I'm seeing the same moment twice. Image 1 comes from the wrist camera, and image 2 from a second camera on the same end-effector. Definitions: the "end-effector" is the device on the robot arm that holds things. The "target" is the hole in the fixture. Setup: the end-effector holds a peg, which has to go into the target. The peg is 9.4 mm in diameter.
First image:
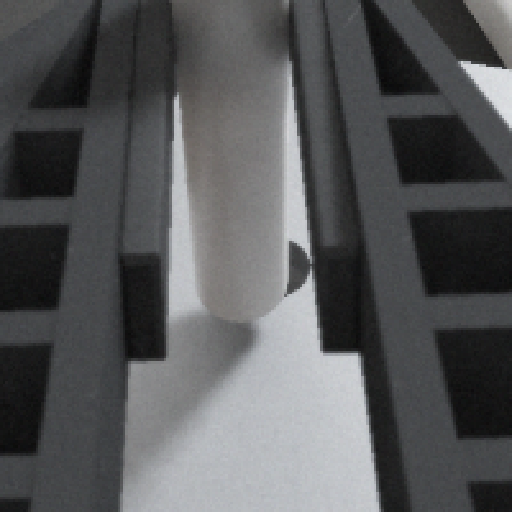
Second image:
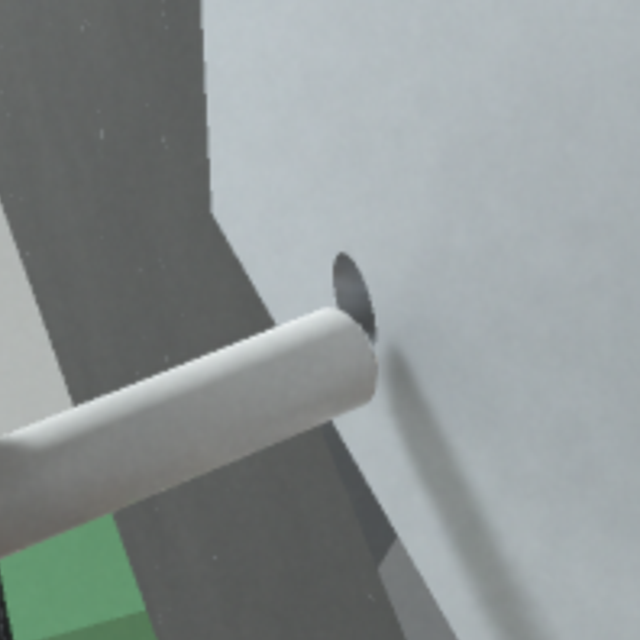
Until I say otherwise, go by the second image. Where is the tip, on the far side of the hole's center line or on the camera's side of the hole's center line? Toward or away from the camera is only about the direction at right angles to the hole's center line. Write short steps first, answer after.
The second image: tip at (349, 355), hole at (353, 304)
The first image: tip at (241, 283), hole at (263, 267)
Let g be the gap along the axis, d the offset away from the second image's camera, and s the offset downward in the second image
s ≈ 4.2 mm
In the second image it looks 1.5 mm out along the axis: 0.95 g + 0.3 d = 1.5
In the first image it looks -2.4 mm across the axis (right is positive): -0.42 d - 0.91 s = -2.4
Solving: g = 2.6 mm, d = -3.4 mm
Answer: camera's side

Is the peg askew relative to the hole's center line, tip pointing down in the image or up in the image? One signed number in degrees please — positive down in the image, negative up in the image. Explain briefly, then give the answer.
Tip at (349, 355)
30 mm back along its center line: (54, 476)
If it were straight, that would be at (24, 447)
The difference has a component of 33.1 px down in the image
At about 11.59 px/mm, that's 33.1 / 11.59 = 2.9 mm
Its rear end leans asin(2.9 / 30) = 6° that way, so its tip points up in the image
Answer: -6

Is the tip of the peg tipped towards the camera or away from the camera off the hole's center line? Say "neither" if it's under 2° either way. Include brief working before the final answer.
If it were straight, the peg would be seen about 73° from end-on
It's seen about 58° from end-on
Its rear end leans 73 - 58 = 15° towards the camera, so its tip points away from the camera
Answer: away
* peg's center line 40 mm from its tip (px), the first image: (231, 35)
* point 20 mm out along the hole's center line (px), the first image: (254, 116)
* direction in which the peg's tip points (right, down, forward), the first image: [0.03, 0.65, 0.76]
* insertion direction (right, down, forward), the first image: [0.06, 0.83, 0.55]
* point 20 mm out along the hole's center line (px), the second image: (143, 364)
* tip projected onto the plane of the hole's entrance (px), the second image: (378, 346)
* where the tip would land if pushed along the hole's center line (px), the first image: (242, 302)

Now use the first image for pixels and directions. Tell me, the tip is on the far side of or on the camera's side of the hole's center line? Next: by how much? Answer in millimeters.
camera's side, 5.0 mm

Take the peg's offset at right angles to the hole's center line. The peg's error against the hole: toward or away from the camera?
Toward
